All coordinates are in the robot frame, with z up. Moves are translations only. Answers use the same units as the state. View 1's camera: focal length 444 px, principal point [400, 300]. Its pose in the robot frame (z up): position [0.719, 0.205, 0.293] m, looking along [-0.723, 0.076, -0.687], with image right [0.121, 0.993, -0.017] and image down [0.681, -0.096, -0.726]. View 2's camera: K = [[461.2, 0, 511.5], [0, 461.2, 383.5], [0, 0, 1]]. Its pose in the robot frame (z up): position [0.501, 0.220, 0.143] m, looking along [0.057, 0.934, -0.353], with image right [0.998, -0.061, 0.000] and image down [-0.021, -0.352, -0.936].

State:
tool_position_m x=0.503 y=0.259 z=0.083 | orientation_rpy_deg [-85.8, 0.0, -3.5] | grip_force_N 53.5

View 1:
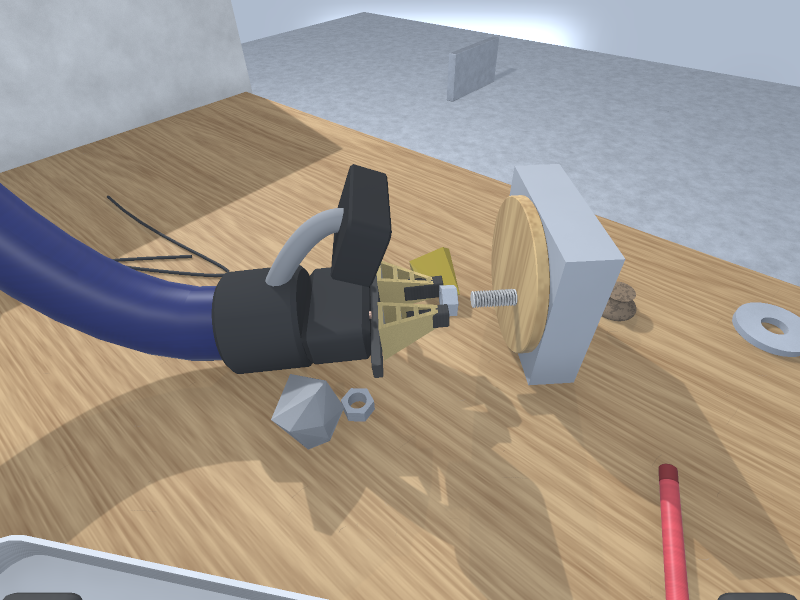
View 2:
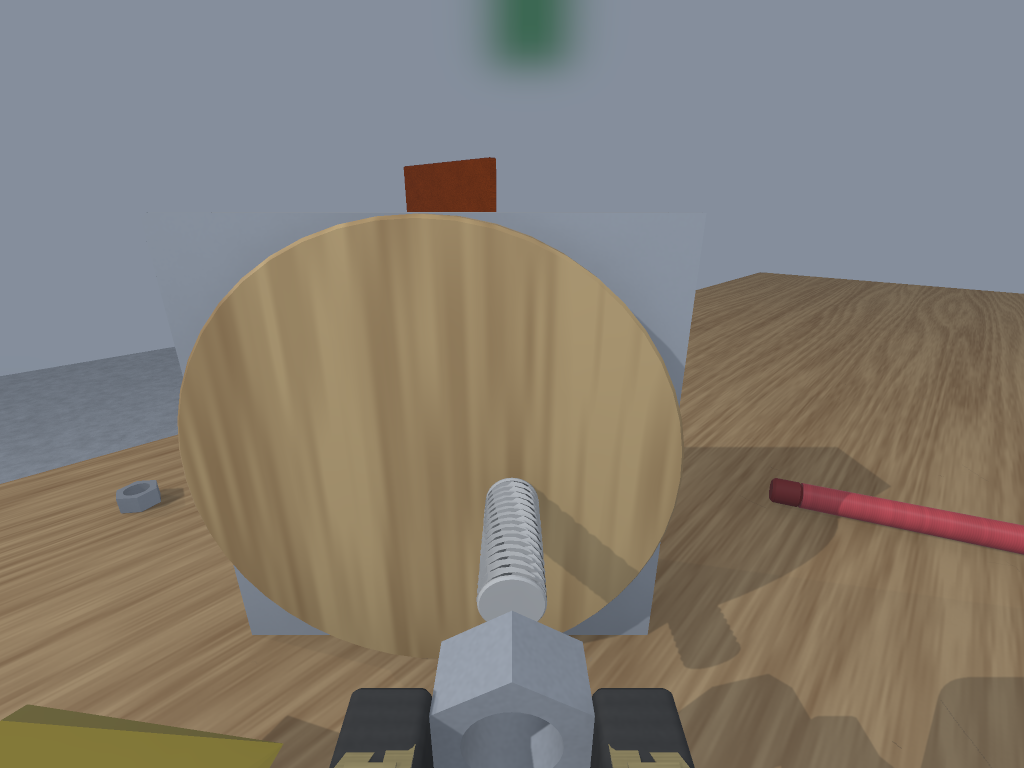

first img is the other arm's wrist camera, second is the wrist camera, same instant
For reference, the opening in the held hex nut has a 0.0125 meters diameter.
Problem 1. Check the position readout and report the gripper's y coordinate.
0.259 m
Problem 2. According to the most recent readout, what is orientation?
[-85.8, 0.0, -3.5]
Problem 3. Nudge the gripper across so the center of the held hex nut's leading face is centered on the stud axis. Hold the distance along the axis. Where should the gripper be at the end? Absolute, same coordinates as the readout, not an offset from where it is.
x=0.503 y=0.259 z=0.083
